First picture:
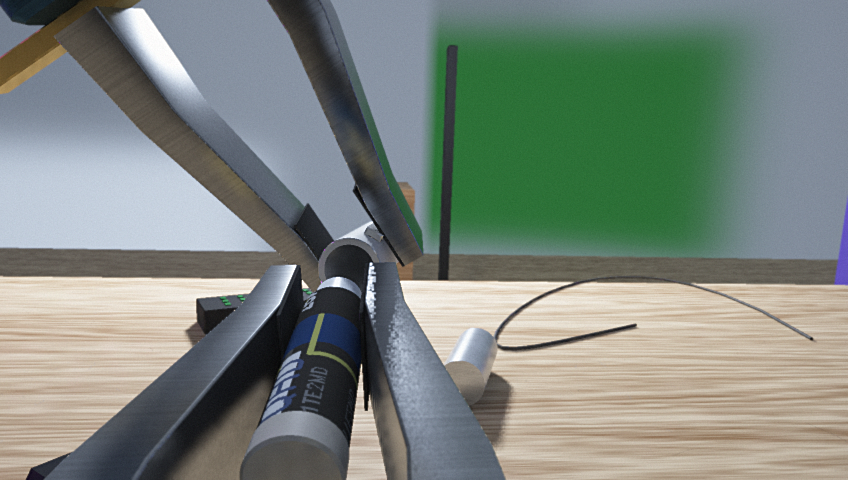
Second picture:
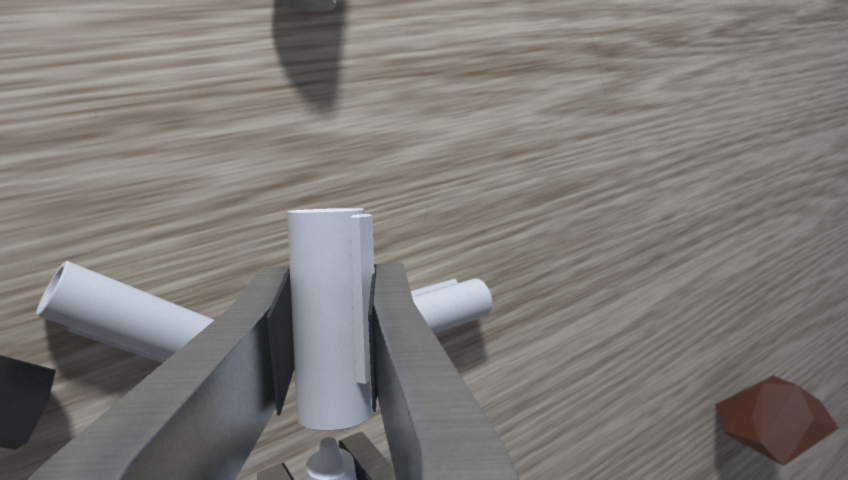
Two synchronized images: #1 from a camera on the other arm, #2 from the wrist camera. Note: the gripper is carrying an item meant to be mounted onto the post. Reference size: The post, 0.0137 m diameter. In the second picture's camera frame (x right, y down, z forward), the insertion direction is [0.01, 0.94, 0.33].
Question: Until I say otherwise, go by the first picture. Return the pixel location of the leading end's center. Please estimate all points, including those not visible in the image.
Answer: (349, 270)

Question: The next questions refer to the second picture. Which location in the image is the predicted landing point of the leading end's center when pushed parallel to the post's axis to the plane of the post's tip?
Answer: (336, 444)

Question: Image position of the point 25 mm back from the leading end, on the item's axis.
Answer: (330, 318)

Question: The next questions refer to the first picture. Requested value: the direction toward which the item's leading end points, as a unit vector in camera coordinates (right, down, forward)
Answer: [-0.09, 0.13, -0.99]

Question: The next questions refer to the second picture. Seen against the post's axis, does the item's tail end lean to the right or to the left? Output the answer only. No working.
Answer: right

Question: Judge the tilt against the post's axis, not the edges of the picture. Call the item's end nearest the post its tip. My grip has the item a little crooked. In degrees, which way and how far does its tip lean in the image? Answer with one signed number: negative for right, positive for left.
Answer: 2°

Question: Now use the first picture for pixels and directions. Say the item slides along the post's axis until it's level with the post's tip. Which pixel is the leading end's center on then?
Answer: (346, 281)

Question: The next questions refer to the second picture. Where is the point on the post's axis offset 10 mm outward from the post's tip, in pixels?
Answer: (325, 409)

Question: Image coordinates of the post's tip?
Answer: (328, 442)

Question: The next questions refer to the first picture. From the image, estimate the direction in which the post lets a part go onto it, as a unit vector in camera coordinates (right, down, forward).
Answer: [0.02, 0.33, -0.94]

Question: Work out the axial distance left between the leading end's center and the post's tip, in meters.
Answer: 0.0085

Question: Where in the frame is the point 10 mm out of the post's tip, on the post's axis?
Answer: (345, 274)

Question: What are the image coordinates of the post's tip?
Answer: (341, 288)

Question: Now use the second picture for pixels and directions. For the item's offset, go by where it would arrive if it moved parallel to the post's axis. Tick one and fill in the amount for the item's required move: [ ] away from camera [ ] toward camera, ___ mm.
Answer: Away from camera, 1.3 mm

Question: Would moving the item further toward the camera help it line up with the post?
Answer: No

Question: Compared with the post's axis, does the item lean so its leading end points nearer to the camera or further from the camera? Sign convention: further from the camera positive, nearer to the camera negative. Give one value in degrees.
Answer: -14

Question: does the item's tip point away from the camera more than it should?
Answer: no

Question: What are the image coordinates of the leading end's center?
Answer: (334, 416)

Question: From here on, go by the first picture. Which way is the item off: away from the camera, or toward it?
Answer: toward

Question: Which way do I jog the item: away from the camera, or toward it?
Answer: away

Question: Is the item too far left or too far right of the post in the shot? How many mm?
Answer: Right, 0.8 mm

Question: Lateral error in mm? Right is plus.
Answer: 0.8 mm
